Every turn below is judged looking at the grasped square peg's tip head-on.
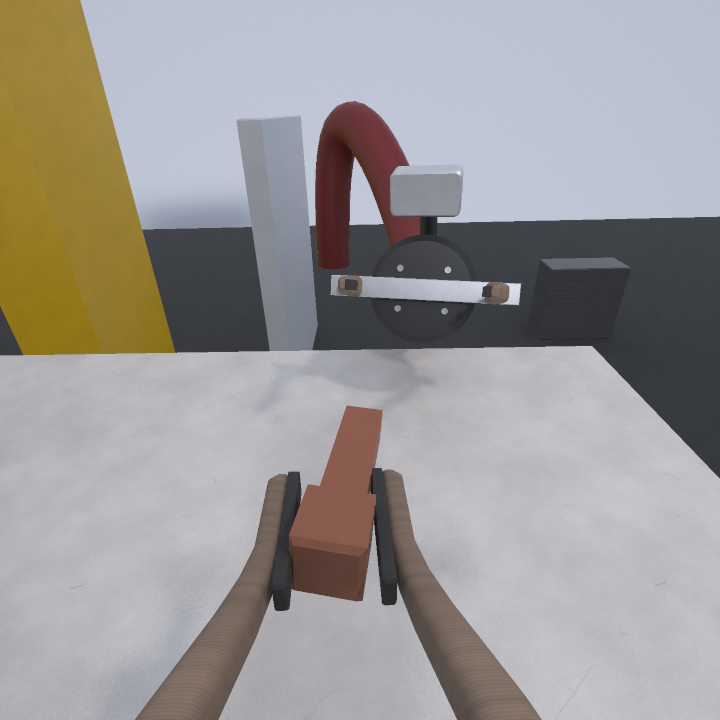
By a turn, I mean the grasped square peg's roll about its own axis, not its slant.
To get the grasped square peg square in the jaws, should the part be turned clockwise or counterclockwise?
clockwise

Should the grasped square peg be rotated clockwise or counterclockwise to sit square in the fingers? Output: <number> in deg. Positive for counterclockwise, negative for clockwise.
-4
